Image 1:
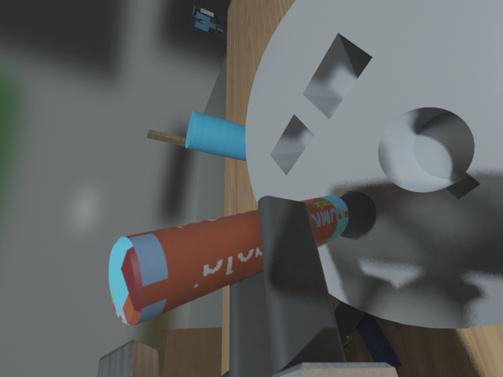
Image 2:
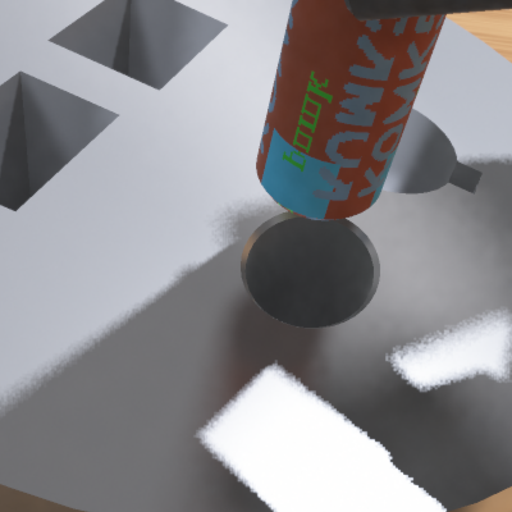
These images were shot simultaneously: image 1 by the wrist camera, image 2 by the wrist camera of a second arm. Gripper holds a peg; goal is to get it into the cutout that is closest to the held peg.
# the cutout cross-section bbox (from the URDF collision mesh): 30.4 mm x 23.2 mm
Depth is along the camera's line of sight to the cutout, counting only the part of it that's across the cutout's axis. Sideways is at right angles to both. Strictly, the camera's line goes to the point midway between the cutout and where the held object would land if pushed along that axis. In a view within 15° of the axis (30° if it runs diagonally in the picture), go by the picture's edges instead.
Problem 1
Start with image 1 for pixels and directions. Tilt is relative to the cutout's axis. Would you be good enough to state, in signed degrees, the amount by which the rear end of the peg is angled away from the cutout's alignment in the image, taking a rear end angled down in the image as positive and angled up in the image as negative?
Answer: -1.7°
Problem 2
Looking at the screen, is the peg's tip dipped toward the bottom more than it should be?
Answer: Yes
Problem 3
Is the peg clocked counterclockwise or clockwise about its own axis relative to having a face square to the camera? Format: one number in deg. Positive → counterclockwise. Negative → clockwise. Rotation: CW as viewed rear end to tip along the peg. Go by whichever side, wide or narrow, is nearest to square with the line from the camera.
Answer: 22.6
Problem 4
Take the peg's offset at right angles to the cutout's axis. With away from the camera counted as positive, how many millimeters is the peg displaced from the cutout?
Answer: 0.9 mm
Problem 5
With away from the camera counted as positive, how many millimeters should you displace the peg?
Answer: -0.9 mm
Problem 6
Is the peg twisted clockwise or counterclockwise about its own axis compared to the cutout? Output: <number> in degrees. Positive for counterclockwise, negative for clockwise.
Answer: 0.3
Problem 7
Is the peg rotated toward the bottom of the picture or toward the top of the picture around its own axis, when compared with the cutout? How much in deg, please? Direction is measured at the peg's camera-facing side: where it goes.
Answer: Up, 0.3°
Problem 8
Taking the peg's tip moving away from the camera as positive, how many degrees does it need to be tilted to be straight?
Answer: -4.9°
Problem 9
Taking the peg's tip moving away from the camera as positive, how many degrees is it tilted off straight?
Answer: 4.9°
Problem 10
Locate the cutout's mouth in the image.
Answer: [350, 215]
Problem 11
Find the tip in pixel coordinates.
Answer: [326, 218]
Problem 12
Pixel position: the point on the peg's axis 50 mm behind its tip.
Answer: [254, 241]
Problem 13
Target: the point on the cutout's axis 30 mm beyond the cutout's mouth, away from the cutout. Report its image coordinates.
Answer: [316, 229]
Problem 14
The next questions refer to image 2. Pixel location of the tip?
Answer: [320, 176]
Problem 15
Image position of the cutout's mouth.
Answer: [313, 264]
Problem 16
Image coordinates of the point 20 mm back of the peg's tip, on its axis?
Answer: [353, 63]
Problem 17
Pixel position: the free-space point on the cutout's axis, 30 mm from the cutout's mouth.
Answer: [354, 128]
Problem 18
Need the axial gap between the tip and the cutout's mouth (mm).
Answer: 18.8 mm
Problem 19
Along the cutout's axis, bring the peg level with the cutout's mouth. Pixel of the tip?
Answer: [297, 257]
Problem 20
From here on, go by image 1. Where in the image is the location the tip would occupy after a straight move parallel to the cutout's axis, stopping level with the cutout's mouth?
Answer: [346, 211]
